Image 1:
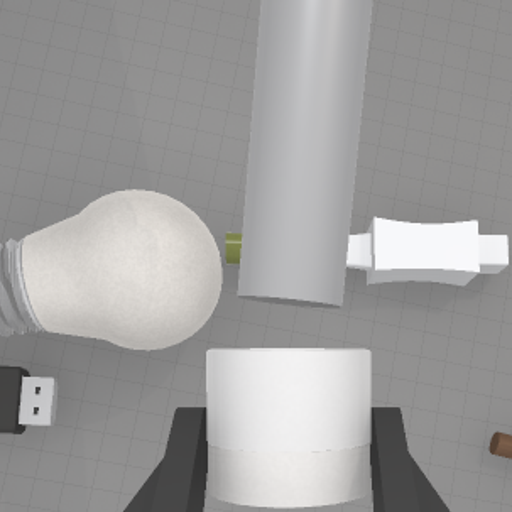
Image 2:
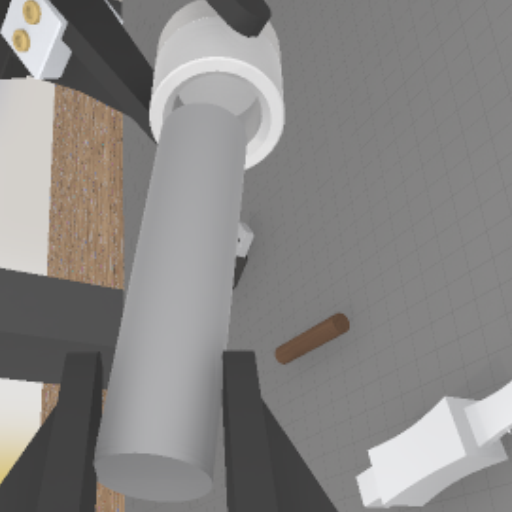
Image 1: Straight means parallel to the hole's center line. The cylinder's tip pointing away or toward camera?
away
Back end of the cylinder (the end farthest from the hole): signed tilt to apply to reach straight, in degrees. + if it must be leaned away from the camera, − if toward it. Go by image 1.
2°
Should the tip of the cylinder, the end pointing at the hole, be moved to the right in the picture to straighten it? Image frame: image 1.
Yes
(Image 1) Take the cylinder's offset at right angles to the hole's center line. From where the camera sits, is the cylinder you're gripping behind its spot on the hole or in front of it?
In front
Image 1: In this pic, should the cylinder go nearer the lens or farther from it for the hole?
Farther
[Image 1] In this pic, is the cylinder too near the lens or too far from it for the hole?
Too near
